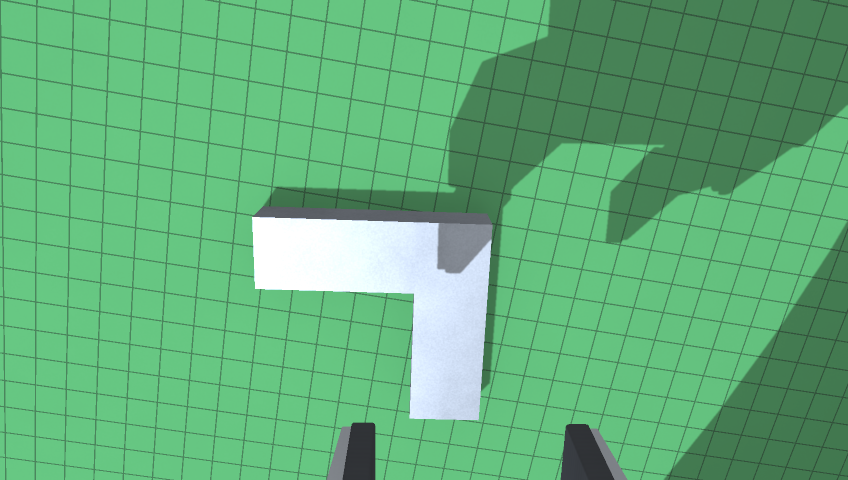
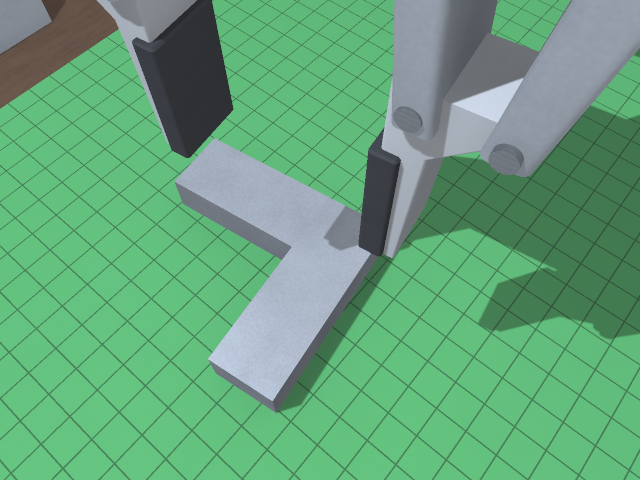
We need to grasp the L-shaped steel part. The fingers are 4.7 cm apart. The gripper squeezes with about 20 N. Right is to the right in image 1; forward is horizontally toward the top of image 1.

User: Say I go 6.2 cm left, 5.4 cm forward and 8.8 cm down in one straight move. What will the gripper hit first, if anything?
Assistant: The L-shaped steel part
